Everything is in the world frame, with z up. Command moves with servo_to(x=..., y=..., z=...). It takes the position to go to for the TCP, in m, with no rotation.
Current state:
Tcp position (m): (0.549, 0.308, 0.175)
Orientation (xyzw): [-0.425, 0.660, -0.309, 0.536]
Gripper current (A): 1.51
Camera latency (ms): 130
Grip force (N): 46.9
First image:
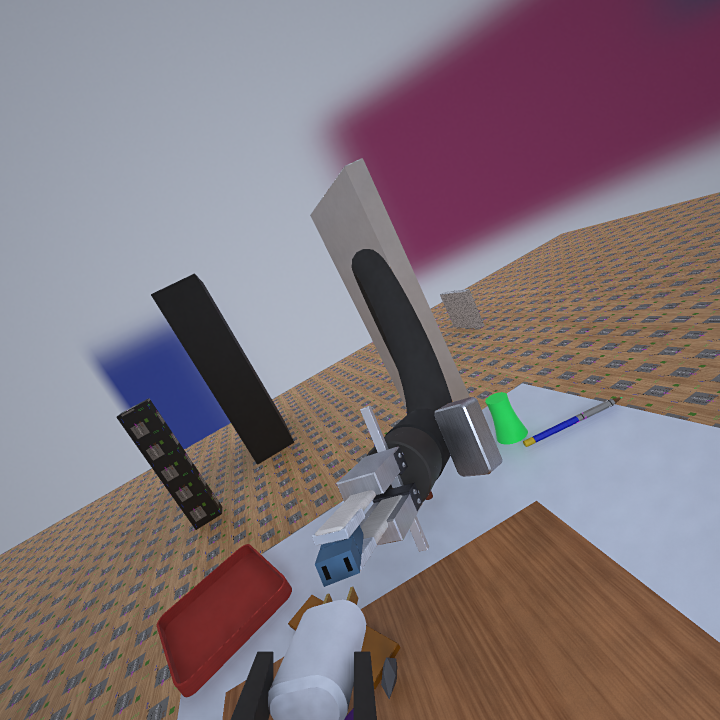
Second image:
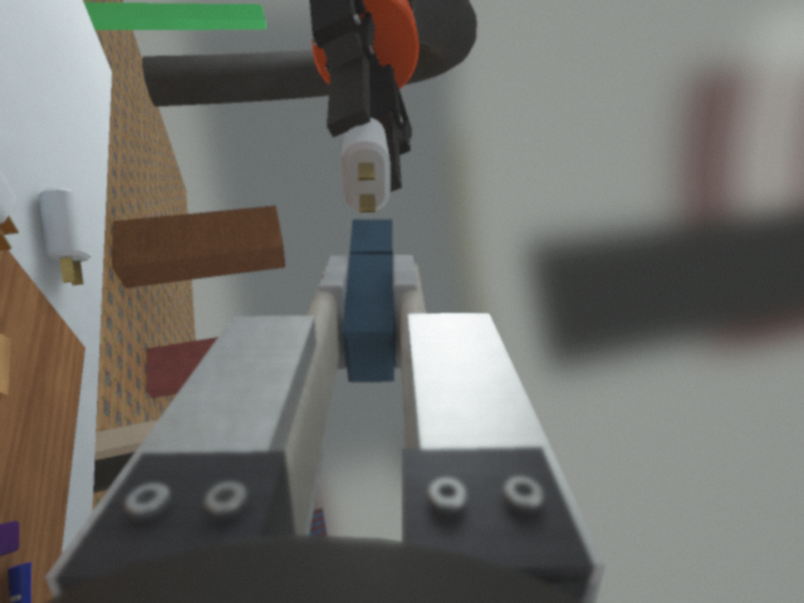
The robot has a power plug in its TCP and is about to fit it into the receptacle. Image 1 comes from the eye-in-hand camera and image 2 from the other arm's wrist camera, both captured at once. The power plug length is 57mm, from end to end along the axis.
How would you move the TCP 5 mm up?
servo_to(x=0.549, y=0.308, z=0.180)
